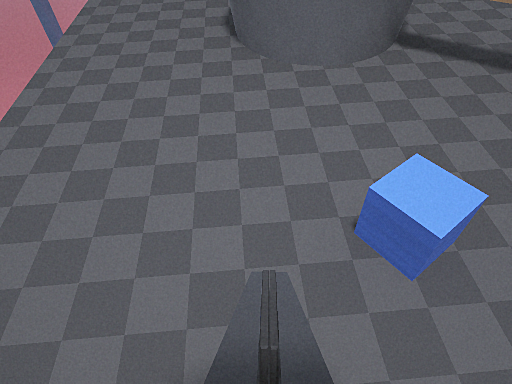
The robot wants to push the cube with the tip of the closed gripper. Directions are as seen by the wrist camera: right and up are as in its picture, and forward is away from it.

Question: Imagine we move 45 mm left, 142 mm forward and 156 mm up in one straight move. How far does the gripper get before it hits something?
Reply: All the way

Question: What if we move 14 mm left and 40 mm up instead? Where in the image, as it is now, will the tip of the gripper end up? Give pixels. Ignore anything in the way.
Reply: (227, 162)

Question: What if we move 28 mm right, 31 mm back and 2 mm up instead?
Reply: (390, 314)

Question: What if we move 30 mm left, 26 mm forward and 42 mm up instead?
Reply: (193, 164)

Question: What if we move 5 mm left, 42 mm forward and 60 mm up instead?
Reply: (254, 128)
